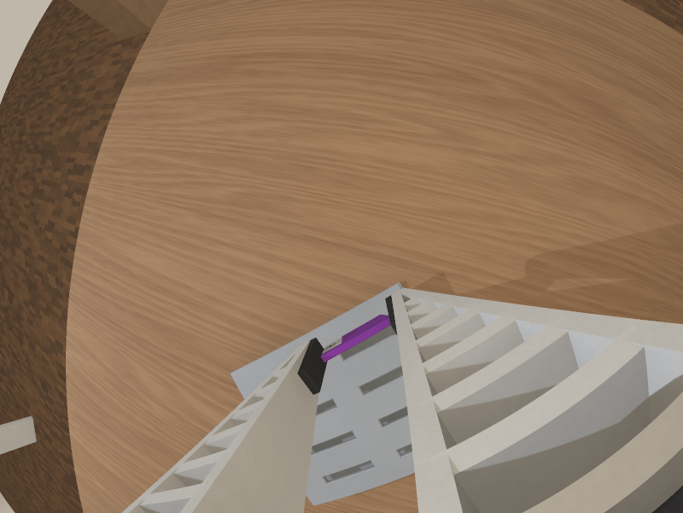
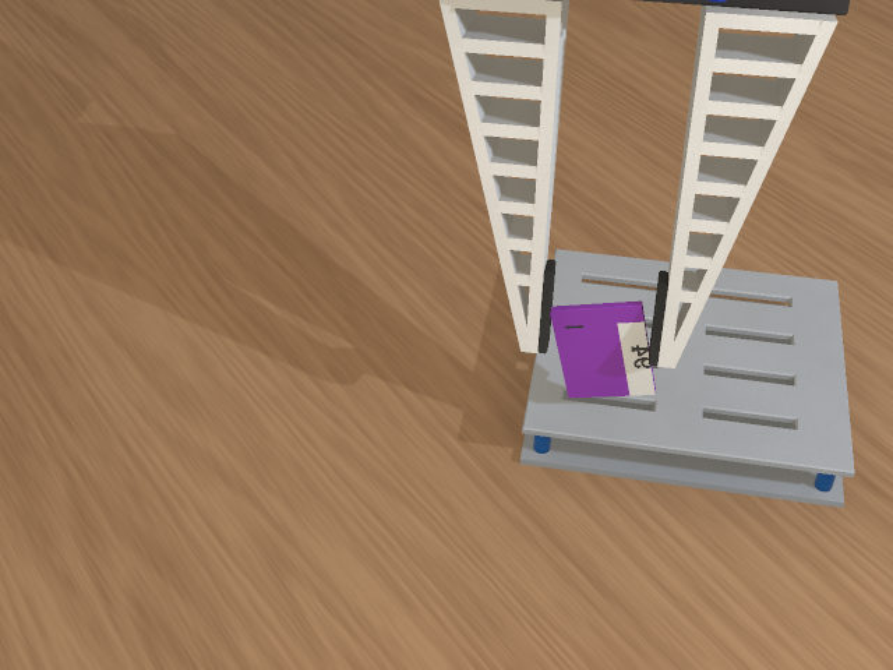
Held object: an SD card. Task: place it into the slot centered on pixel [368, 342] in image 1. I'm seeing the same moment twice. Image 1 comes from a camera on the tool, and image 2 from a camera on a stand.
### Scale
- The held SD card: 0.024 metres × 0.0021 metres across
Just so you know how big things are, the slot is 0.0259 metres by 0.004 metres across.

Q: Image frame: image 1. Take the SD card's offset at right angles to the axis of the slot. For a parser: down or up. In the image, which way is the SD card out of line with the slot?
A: up

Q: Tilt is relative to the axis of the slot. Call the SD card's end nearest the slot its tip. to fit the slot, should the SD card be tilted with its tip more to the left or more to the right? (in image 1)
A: right

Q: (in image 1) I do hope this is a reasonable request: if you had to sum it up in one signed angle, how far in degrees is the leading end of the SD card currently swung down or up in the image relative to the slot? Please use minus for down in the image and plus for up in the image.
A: -6.1°

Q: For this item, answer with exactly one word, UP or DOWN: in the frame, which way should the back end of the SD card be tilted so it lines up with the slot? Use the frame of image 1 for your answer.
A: DOWN

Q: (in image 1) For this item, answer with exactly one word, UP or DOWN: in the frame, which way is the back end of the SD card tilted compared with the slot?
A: UP

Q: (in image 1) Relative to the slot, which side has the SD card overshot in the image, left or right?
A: Left
